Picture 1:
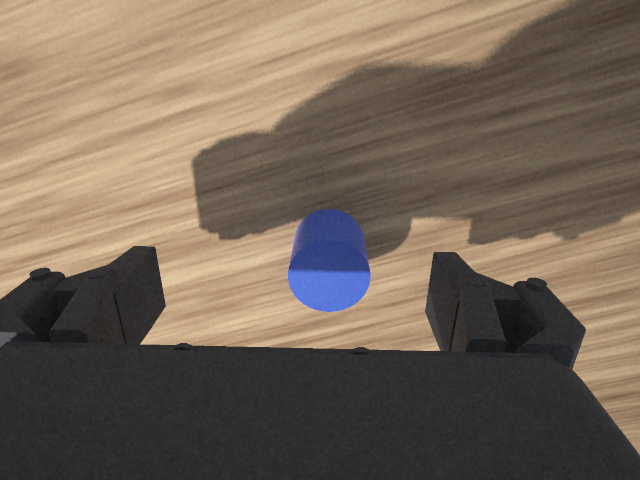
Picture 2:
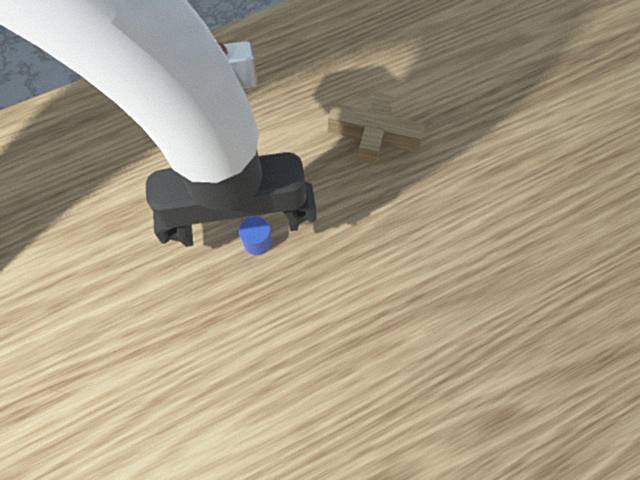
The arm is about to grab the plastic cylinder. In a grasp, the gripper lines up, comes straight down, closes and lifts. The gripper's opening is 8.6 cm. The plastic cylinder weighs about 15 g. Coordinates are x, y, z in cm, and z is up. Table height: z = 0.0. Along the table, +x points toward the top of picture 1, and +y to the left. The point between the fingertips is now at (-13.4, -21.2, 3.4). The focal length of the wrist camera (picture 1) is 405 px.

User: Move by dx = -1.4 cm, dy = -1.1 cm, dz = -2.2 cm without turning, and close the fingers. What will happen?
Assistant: It's held firmly, and lifts cleanly.
